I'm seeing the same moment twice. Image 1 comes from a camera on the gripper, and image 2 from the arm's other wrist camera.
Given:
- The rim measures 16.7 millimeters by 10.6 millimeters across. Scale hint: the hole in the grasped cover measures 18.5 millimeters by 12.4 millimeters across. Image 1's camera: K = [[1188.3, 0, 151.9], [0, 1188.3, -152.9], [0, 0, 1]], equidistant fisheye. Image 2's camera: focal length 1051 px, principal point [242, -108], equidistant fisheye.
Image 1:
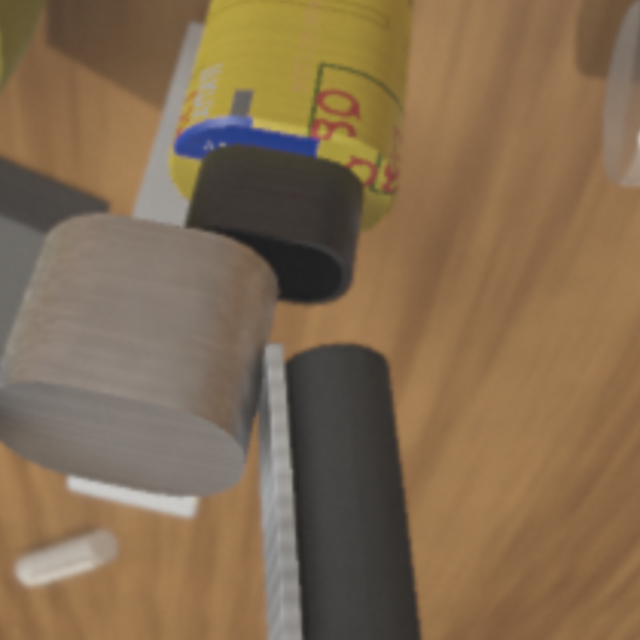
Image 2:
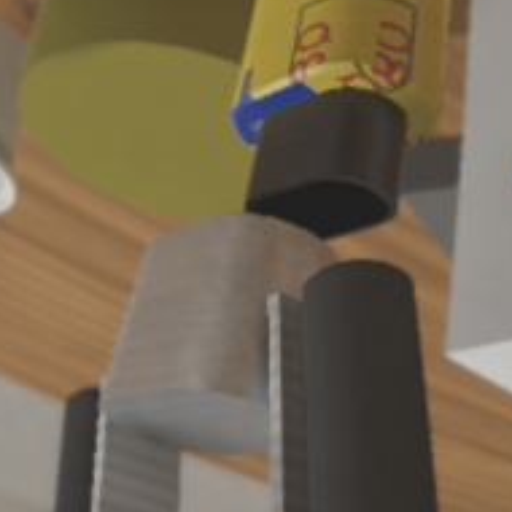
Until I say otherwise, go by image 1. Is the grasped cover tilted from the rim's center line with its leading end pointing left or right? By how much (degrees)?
0 deg

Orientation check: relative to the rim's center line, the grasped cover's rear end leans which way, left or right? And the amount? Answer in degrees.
0 deg

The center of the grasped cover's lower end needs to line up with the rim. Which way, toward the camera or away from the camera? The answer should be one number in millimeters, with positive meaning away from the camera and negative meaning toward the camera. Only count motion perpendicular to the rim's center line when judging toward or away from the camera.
0.4

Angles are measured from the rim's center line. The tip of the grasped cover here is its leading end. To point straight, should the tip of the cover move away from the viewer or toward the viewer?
toward

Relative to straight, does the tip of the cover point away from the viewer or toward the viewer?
away
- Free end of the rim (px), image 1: [264, 267]
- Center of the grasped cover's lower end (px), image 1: [160, 275]
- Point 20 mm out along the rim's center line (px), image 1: [225, 453]
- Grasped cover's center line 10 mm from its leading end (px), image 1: [136, 362]
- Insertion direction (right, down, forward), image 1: [0.22, -0.56, 0.80]
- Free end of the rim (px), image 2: [319, 211]
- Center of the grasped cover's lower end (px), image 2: [242, 259]
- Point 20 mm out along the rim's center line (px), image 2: [286, 401]
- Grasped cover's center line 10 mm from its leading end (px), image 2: [220, 346]
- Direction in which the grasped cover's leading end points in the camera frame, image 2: [0.21, -0.66, 0.72]
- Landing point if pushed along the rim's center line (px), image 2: [249, 228]
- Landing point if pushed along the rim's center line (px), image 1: [168, 243]

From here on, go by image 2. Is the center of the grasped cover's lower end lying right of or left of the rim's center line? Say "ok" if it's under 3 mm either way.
Left

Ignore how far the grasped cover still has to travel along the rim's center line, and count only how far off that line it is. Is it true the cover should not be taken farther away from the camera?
Yes
